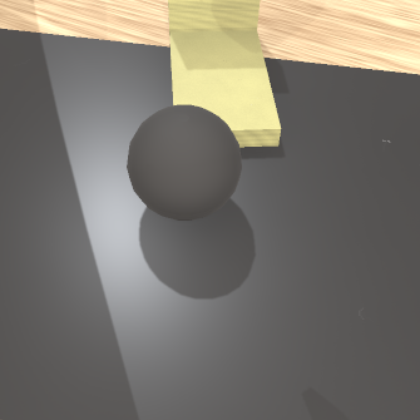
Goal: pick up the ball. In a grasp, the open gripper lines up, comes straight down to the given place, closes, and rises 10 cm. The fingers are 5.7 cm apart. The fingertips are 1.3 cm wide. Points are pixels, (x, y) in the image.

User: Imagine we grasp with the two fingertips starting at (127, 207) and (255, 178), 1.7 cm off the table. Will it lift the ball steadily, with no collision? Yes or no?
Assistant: Yes
